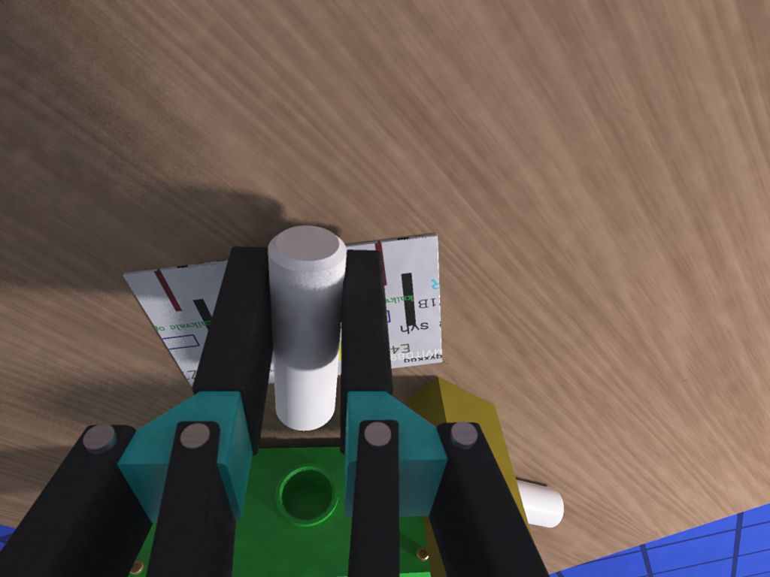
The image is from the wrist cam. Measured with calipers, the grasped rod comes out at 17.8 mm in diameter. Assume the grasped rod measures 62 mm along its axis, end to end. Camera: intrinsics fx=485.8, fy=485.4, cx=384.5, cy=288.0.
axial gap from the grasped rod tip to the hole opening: 45.0 mm
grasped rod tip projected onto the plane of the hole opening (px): (308, 479)
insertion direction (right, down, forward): [-0.09, 0.74, 0.66]
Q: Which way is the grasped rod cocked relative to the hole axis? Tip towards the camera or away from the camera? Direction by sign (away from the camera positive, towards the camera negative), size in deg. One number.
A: -2
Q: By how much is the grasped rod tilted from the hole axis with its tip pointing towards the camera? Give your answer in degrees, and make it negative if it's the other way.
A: +2
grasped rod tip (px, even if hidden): (305, 409)
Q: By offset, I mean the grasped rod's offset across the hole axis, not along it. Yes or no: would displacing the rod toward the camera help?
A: Yes
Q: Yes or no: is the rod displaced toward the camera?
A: No
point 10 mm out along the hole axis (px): (306, 478)
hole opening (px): (307, 492)
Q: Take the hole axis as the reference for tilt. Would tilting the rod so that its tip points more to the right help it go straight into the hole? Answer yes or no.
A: yes
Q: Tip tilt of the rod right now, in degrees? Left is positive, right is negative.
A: +2°
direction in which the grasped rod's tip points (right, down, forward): [-0.11, 0.77, 0.63]
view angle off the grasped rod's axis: 37 degrees
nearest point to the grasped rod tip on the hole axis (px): (304, 422)
